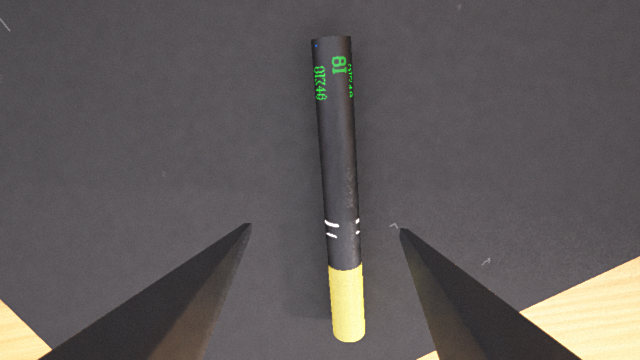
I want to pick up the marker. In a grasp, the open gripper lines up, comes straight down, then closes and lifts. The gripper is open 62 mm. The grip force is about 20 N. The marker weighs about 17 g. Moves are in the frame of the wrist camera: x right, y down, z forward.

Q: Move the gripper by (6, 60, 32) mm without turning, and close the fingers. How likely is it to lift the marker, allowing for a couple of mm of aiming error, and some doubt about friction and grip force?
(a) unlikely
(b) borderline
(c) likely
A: a

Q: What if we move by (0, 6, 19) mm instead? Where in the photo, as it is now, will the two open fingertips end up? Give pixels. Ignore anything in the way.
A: (259, 234) and (390, 238)
